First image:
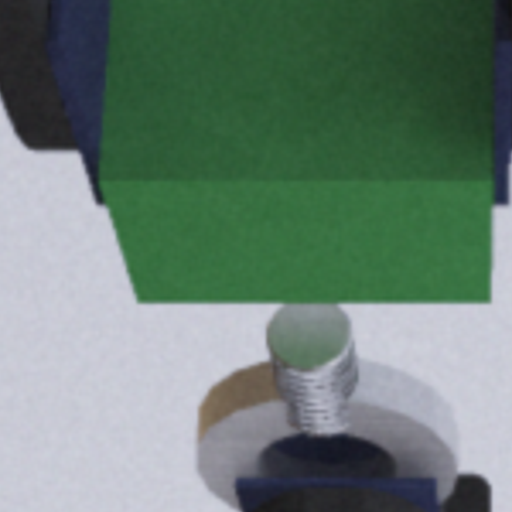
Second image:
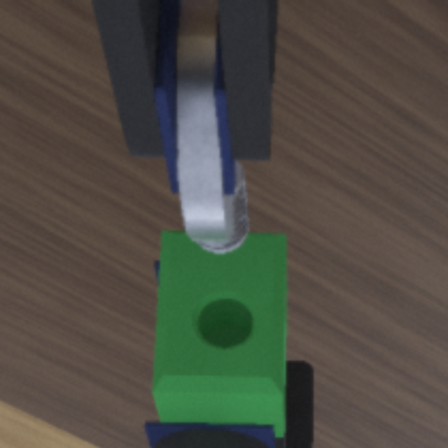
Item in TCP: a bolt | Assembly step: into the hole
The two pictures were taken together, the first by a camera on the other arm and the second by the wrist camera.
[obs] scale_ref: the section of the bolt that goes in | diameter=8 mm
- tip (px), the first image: [309, 332]
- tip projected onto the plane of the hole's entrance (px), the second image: [227, 291]
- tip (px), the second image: [220, 229]
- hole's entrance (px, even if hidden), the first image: [352, 223]
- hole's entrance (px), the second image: [225, 319]
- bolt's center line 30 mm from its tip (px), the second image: [199, 55]
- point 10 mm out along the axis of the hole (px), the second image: [220, 280]
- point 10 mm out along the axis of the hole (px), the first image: [361, 299]
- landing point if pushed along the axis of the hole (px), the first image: [291, 225]
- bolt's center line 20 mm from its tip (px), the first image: [328, 450]

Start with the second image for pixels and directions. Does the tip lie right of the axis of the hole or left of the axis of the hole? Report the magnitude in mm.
right, 0.8 mm

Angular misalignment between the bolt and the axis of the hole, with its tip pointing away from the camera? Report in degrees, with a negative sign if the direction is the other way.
0

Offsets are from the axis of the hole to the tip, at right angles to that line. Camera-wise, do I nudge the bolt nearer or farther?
nearer

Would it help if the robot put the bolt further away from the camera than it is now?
No
